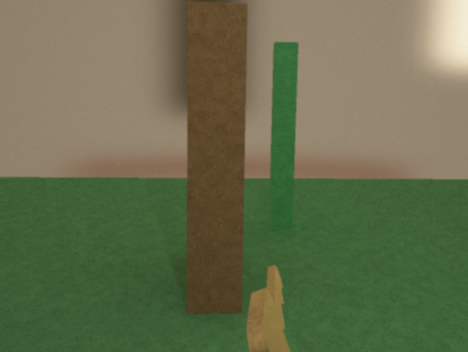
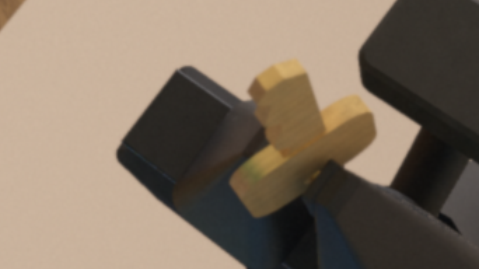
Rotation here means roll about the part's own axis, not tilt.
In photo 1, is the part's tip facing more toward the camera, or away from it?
Away

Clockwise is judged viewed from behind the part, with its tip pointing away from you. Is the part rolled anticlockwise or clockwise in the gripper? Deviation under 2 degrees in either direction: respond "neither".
Anticlockwise

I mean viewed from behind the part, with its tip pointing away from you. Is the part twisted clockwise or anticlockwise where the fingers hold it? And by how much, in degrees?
Anticlockwise, 19 degrees

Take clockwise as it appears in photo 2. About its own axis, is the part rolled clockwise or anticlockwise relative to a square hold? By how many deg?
Clockwise, 19 degrees
